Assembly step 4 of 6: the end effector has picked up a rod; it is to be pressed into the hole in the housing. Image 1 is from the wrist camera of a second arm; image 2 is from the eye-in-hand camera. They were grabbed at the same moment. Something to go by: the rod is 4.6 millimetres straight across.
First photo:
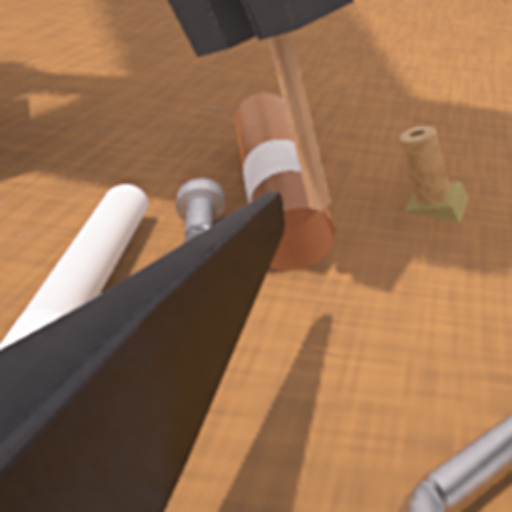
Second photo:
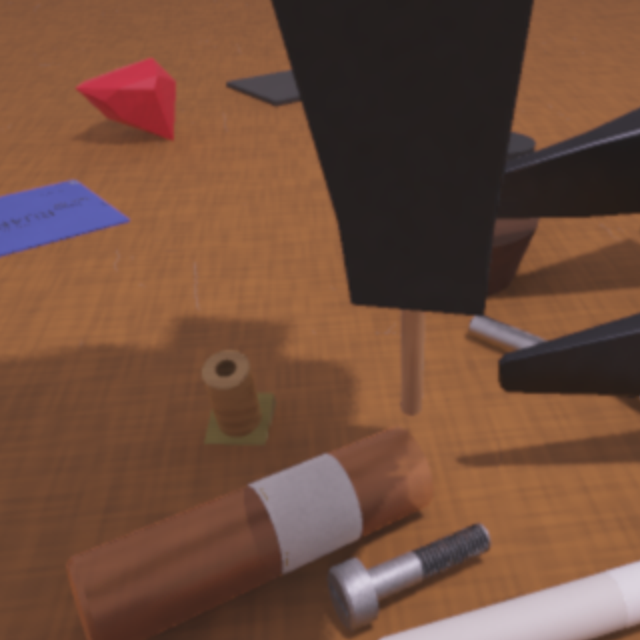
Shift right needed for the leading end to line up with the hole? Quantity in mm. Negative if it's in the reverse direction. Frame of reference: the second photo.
-38.6

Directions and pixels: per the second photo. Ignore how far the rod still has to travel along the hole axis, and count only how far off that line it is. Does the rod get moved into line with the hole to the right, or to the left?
left

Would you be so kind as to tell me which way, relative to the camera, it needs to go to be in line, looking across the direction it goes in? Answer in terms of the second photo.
Away from the camera

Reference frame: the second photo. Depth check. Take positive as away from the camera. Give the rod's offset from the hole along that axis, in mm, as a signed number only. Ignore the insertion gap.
-20.3

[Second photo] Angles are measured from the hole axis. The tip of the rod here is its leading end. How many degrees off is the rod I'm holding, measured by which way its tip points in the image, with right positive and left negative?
-1.9°

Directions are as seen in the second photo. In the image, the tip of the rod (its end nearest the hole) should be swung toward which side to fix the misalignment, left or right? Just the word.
right

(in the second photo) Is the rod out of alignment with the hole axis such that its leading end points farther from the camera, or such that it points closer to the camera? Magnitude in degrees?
5.3° closer

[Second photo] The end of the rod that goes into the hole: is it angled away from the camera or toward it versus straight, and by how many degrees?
Toward the camera, 5.3°
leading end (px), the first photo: (319, 203)
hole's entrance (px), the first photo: (417, 133)
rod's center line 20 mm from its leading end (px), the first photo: (300, 122)
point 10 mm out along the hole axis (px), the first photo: (408, 101)
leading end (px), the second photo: (411, 406)
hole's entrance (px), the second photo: (225, 368)
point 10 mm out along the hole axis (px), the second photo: (218, 341)
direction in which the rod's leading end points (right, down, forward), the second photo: [-0.02, 0.75, 0.66]
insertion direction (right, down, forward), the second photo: [-0.01, 0.68, 0.73]
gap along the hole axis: 2.9 mm
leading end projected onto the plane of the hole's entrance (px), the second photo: (411, 414)
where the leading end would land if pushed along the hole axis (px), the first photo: (323, 214)

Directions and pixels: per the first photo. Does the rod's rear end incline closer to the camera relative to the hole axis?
yes
